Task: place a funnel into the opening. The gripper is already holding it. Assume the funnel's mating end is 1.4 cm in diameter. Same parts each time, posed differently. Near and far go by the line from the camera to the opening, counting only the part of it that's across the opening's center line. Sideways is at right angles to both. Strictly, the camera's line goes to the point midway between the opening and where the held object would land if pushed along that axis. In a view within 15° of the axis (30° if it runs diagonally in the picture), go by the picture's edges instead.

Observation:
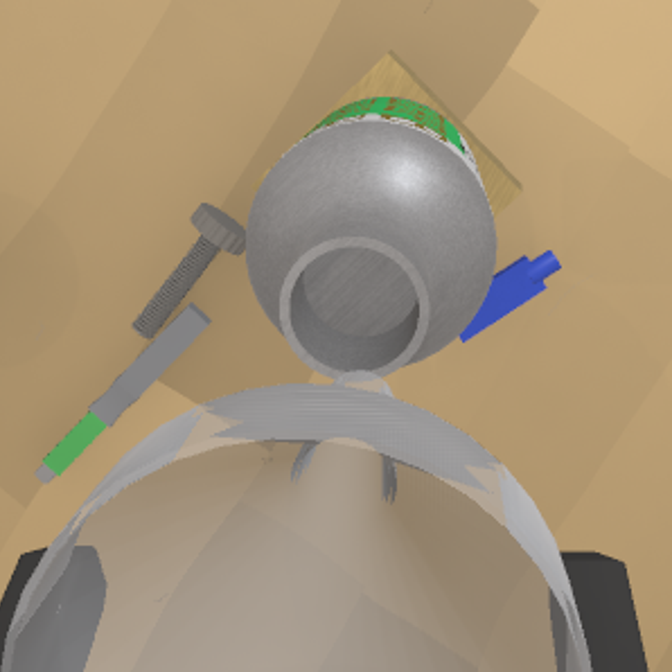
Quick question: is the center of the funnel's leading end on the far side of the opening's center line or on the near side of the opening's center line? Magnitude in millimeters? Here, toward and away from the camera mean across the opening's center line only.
Far side, 8 mm
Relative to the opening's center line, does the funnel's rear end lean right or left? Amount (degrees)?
Left, 1°
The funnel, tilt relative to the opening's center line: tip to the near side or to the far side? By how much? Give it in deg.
Far side, 2°
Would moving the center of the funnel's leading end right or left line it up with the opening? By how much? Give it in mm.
Left, 4 mm
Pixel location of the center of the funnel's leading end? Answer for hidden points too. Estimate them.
(359, 403)
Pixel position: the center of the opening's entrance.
(354, 310)
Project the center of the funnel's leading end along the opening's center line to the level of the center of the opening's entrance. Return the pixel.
(368, 356)
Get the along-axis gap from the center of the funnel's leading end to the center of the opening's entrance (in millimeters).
20 mm

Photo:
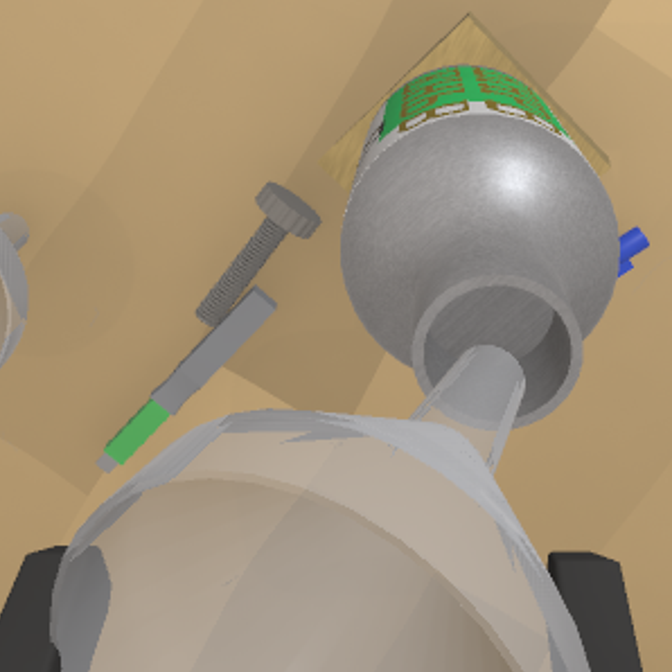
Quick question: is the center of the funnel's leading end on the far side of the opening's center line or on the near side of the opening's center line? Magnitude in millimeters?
Far side, 1 mm
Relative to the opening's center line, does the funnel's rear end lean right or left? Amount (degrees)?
Left, 20°
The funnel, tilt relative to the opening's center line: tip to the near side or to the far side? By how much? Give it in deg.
Far side, 4°
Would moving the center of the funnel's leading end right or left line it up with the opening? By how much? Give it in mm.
Right, 2 mm
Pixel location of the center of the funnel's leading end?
(490, 378)
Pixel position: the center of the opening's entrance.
(497, 354)
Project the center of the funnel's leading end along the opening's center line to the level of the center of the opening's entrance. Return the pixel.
(488, 364)
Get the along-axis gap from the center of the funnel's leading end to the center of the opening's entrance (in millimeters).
4 mm

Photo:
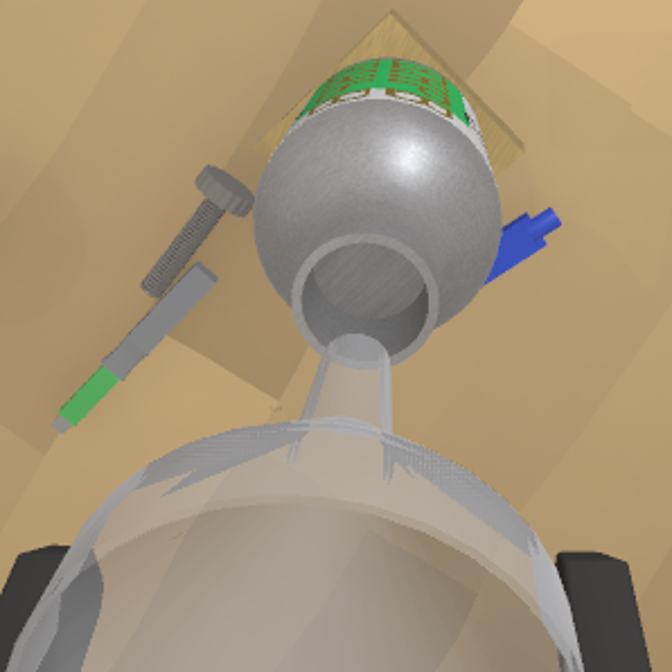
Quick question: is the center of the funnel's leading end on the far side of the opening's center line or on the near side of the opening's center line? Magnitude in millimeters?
0 mm
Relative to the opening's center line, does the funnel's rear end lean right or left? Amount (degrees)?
0°
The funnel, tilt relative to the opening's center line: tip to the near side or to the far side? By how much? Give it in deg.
0°
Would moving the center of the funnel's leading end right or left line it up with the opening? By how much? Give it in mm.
0 mm
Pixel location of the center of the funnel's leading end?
(355, 365)
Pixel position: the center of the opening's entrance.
(365, 302)
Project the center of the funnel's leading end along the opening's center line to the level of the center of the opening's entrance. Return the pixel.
(365, 302)
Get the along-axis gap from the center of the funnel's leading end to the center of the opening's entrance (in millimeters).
24 mm

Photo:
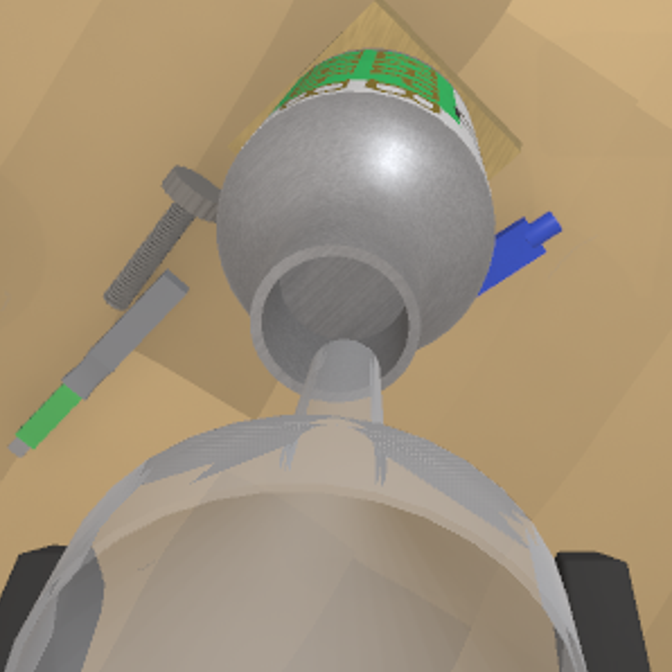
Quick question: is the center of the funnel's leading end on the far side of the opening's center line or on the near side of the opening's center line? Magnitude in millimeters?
Far side, 6 mm
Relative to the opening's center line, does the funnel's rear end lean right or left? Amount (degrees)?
Right, 1°
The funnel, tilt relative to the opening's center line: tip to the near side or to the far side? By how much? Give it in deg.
Far side, 2°
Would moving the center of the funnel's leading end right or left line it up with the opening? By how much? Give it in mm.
Left, 3 mm
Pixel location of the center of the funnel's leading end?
(345, 371)
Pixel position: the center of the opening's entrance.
(335, 325)
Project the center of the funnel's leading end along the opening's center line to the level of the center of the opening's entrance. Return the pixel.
(346, 363)
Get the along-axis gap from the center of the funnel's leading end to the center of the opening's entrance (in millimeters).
3 mm

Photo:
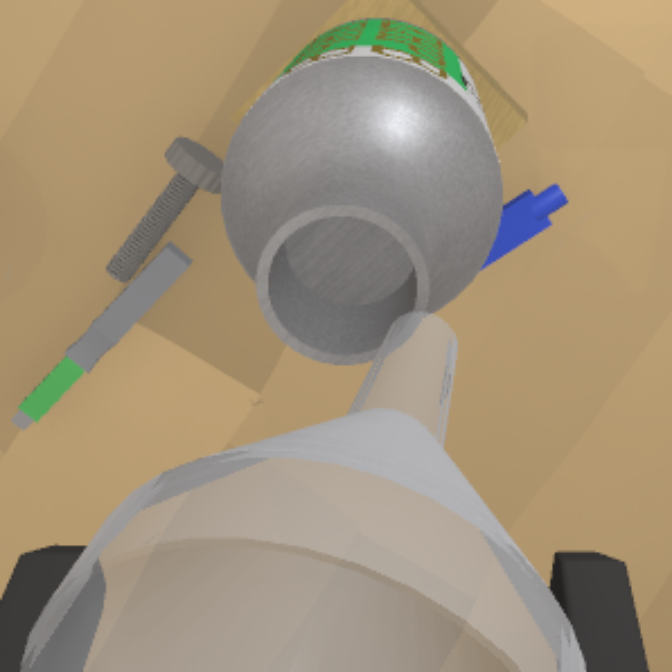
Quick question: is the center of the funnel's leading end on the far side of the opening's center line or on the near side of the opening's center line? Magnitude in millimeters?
Far side, 7 mm
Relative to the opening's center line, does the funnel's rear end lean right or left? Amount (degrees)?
Left, 9°
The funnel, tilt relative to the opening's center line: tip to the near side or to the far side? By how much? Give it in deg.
Near side, 6°
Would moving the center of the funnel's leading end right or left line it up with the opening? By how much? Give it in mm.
Left, 13 mm
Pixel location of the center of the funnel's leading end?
(422, 342)
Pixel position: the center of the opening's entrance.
(342, 287)
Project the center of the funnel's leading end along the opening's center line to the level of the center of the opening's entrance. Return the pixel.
(422, 333)
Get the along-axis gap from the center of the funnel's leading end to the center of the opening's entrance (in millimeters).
3 mm

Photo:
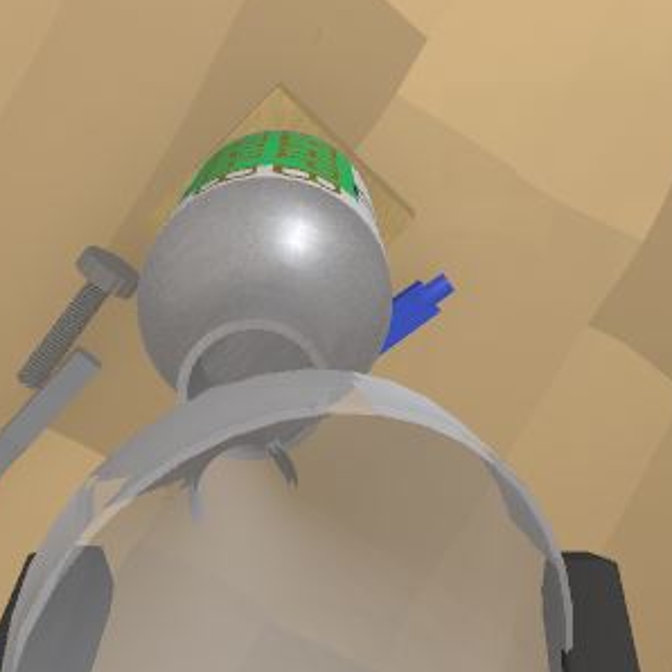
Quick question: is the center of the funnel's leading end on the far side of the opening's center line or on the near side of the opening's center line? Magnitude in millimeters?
Near side, 4 mm
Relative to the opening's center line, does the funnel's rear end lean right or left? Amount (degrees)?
Right, 11°
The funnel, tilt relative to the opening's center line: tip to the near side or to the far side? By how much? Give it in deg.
Far side, 10°
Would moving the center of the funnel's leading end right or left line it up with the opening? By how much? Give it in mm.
Right, 5 mm
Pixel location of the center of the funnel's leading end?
(219, 420)
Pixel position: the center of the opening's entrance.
(253, 390)
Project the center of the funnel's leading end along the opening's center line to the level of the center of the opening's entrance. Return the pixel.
(231, 366)
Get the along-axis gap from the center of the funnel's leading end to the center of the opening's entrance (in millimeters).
20 mm

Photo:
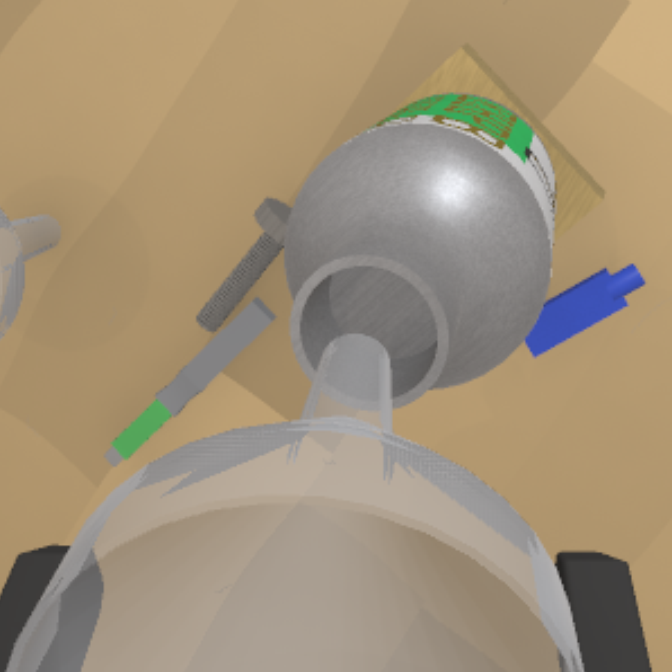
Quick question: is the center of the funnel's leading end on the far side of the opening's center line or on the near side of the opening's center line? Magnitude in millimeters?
Far side, 2 mm
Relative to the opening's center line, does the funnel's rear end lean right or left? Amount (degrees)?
Right, 11°
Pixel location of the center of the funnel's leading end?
(355, 365)
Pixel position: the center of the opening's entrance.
(367, 334)
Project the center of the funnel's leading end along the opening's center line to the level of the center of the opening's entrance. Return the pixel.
(367, 345)
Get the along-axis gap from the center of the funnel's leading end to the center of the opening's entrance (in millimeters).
8 mm

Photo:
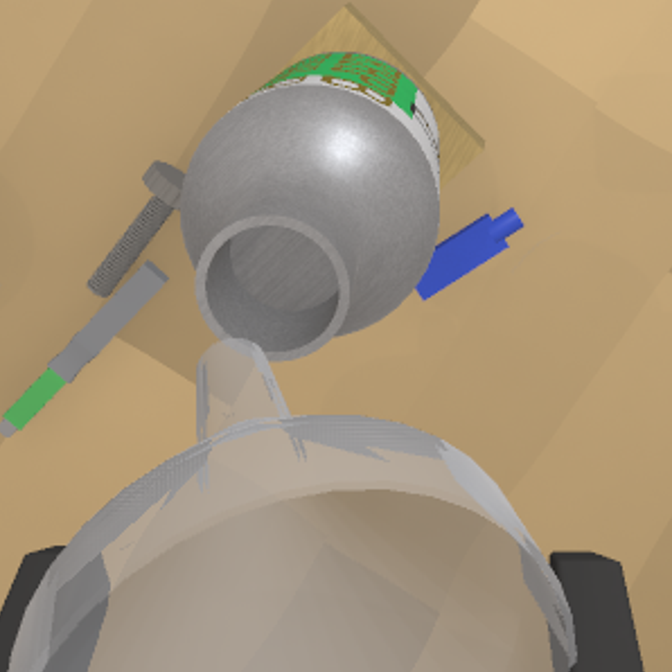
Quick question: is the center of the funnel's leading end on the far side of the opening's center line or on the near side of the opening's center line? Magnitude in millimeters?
Far side, 7 mm
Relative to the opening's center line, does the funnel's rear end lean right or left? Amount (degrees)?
Right, 18°
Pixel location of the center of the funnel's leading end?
(232, 370)
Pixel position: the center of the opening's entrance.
(272, 289)
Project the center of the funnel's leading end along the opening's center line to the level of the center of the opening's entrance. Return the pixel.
(256, 321)
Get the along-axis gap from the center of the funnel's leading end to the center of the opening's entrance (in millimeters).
18 mm
